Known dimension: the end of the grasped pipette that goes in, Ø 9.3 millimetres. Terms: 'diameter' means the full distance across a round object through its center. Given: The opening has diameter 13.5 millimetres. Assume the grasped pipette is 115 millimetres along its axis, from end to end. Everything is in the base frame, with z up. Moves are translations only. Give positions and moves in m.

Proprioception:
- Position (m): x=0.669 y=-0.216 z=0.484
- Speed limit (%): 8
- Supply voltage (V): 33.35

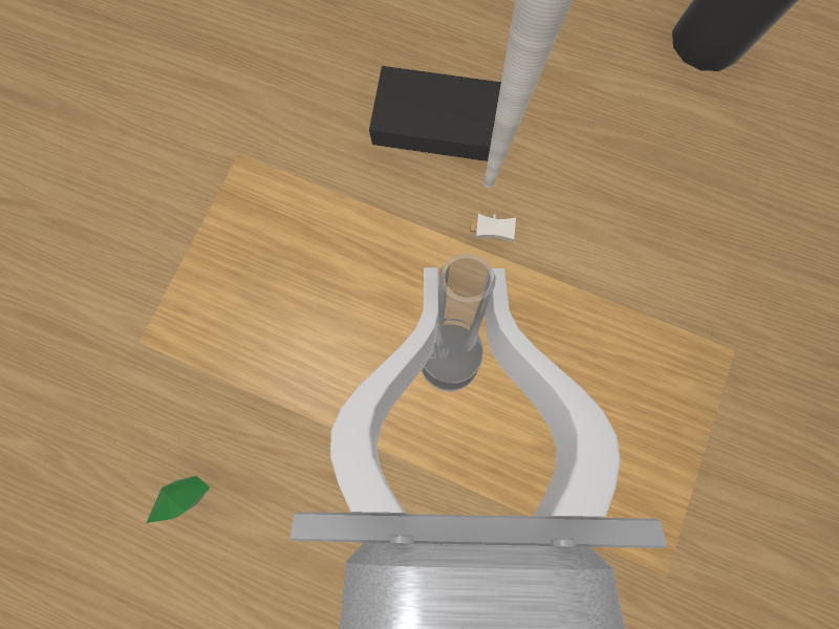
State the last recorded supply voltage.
33.35 V

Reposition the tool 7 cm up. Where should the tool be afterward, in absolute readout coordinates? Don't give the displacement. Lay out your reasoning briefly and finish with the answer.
Now at x=0.669 y=-0.216 z=0.484
Move by x=0.000 y=0.000 z=0.070
x: 0.669 + 0.000 = 0.669
y: -0.216 + 0.000 = -0.216
z: 0.484 + 0.070 = 0.554
So: x=0.669 y=-0.216 z=0.554
